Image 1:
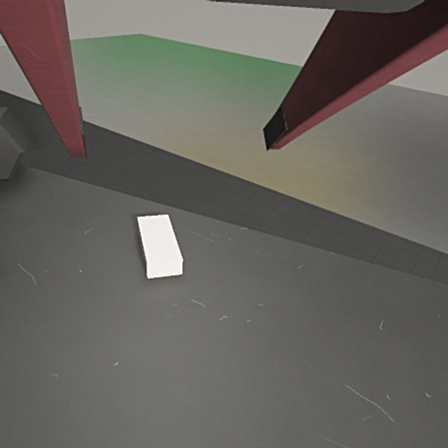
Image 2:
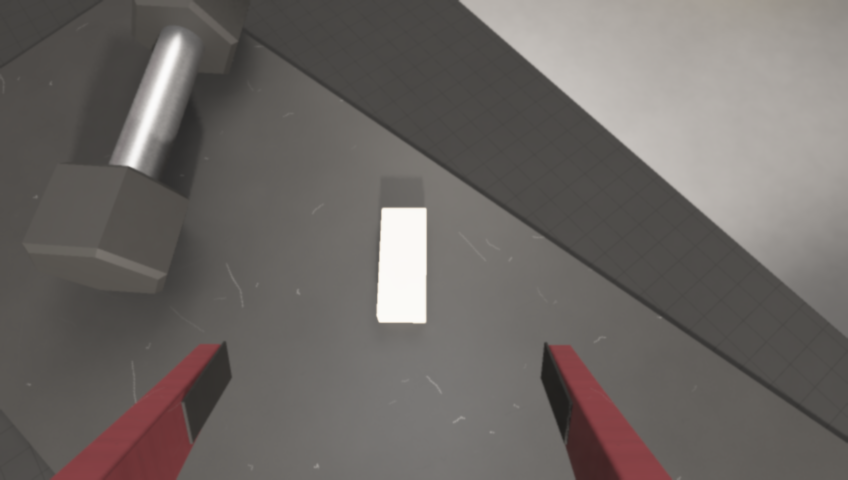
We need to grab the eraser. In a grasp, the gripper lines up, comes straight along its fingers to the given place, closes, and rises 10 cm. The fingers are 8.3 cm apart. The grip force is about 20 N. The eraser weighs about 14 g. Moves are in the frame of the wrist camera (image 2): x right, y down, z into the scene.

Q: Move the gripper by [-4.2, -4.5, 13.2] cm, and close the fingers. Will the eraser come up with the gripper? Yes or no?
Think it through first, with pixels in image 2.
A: Open fingertips: [249, 215] and [404, 216]
Their height above the table: 0.8 cm
Way in: a finger hits the eraser at [404, 233].
Answer: No

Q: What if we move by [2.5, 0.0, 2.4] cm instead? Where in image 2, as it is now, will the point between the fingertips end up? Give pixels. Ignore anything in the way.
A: [470, 341]
